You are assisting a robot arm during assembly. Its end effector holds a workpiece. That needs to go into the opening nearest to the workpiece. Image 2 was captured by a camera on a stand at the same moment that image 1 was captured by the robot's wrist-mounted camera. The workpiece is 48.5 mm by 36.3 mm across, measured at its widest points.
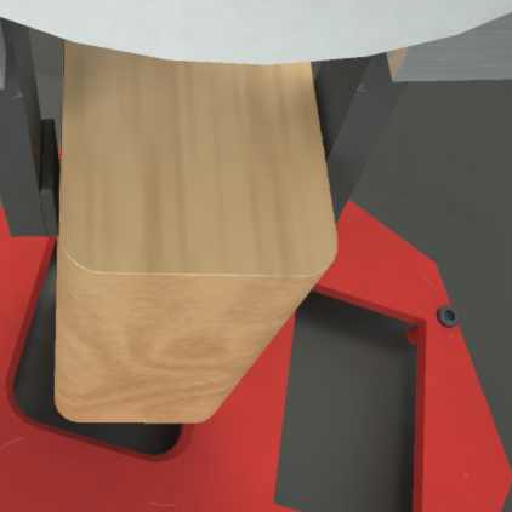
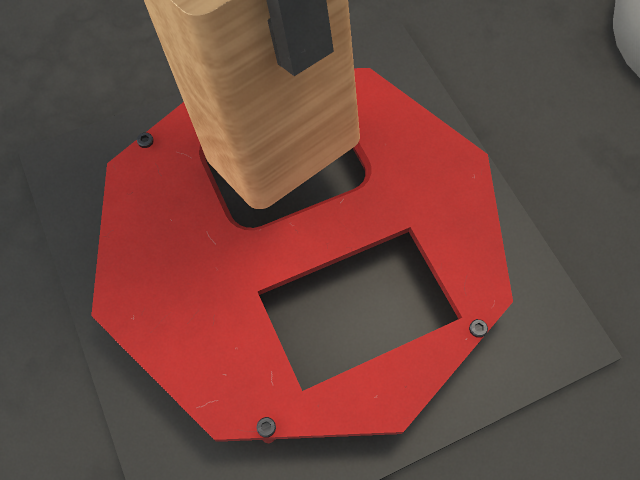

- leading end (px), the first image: (134, 317)
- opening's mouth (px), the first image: (119, 329)
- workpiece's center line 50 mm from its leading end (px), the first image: (162, 220)
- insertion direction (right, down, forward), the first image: [-0.24, 0.46, 0.86]
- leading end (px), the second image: (282, 146)
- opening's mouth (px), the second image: (285, 159)
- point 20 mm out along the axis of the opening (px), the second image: (283, 130)
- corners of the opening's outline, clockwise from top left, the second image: (197, 141), (326, 94), (373, 178), (239, 232)
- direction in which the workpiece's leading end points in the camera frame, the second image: [0.10, 0.53, 0.84]
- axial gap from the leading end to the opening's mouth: 11.5 mm
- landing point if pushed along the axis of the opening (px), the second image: (283, 162)
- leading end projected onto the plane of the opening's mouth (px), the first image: (121, 334)

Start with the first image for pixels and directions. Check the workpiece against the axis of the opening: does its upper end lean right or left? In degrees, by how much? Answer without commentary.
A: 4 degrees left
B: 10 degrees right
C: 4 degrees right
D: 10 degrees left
D

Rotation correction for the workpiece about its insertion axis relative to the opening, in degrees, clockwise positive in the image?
+14

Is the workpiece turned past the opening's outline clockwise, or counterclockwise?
counterclockwise

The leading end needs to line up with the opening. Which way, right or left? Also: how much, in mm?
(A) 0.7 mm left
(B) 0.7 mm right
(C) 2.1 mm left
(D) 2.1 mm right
A

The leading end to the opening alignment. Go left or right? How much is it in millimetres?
left, 0.7 mm

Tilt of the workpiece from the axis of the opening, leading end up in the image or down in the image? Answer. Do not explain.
up

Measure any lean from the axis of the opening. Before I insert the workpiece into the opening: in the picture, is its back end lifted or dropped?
Dropped

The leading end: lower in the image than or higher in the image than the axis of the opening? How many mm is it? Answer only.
lower, 1.3 mm

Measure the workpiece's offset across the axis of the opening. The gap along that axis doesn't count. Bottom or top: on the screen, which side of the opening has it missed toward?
bottom

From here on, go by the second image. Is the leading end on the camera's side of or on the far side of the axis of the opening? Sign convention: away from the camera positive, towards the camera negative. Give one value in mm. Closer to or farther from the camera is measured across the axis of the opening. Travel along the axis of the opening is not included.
-1.3
